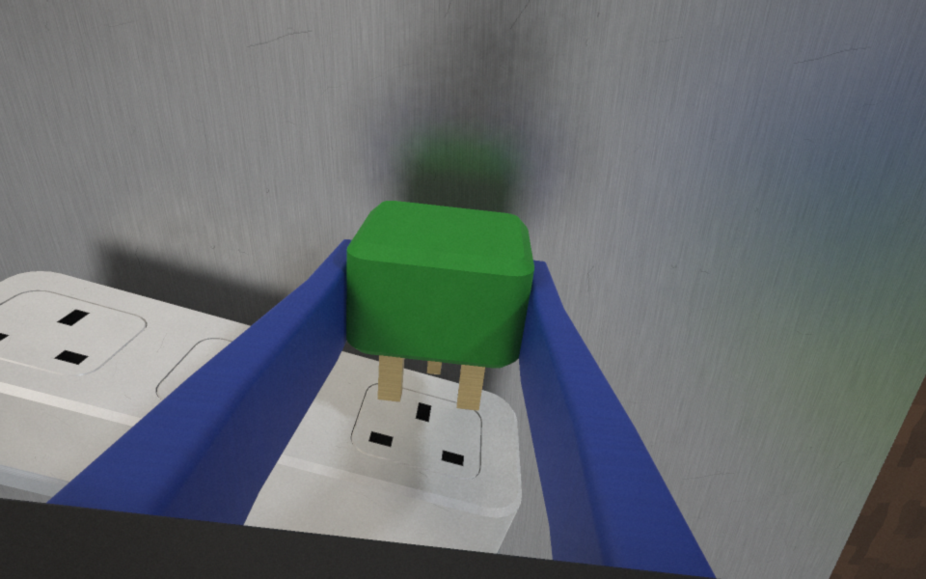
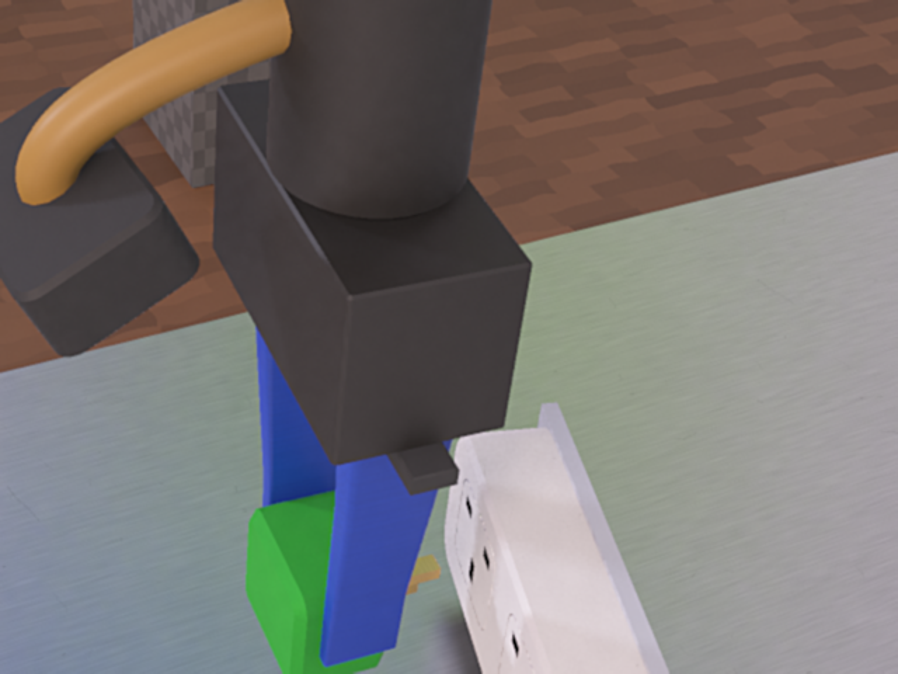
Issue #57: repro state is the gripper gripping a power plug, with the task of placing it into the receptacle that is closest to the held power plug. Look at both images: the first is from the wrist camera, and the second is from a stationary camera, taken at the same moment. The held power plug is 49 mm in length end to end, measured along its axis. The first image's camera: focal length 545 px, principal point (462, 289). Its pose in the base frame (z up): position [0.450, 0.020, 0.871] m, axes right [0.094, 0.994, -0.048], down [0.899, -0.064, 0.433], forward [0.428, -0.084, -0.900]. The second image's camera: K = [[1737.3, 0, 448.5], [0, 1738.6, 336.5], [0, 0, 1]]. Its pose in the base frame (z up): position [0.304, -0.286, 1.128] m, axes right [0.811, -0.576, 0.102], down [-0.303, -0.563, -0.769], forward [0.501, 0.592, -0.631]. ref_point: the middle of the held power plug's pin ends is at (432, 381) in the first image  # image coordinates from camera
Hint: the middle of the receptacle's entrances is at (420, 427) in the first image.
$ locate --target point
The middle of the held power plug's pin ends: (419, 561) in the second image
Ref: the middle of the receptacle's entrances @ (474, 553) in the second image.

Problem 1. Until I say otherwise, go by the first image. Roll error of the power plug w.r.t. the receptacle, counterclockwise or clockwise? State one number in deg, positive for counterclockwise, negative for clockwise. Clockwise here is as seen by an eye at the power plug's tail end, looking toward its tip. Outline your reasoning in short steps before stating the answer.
Across its tip, its midline runs from (384, 376) to (479, 387)
Matched to the receptacle, that would run from (384, 376) to (479, 387)
So it's rolled about 0°
Answer: 0

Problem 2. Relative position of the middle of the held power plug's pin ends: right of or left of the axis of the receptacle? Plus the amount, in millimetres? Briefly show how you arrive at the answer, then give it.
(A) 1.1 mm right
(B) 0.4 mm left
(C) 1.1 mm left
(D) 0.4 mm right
Tip at (432, 381), receptacle at (420, 427)
Gap along the axis ≈ 17.8 mm
Pushed straight in, it lands at (417, 426)
Its miss has a component of 3.6 px left
Scale that way ≈ 3.22 px/mm
Offset = 3.6 / 3.22 = 1.1 mm
Answer: C

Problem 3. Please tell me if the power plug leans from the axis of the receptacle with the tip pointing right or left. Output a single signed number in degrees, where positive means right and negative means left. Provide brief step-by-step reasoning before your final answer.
Tip at (432, 381)
30 mm back along its center line: (440, 291)
If it were straight, that would be at (461, 295)
The difference has a component of 20.7 px left
At about 3.67 px/mm, that's 20.7 / 3.67 = 5.6 mm
Its tail end leans asin(5.6 / 30) = 11° that way, so its tip points right
Answer: 11
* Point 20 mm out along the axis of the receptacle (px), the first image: (438, 376)
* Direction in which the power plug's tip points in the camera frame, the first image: [-0.10, 0.89, 0.44]
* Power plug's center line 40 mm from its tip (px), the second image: (296, 593)
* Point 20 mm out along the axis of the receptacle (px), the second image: (411, 560)
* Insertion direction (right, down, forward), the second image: [0.97, -0.07, 0.24]
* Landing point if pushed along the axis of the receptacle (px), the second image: (475, 556)

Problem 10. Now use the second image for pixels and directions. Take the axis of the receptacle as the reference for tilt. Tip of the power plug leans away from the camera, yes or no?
Yes
